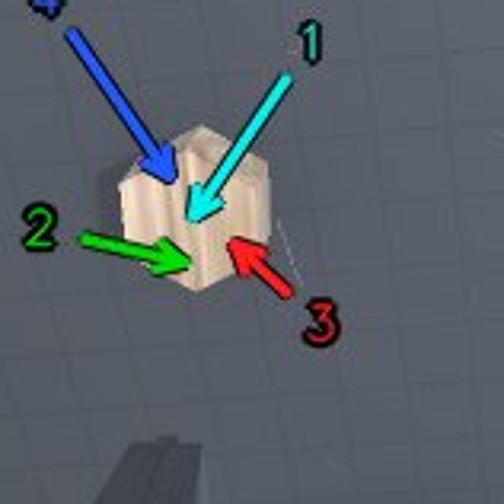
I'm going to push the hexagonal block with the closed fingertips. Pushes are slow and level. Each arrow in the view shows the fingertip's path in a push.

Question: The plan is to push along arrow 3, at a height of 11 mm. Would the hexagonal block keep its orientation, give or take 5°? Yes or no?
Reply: Yes
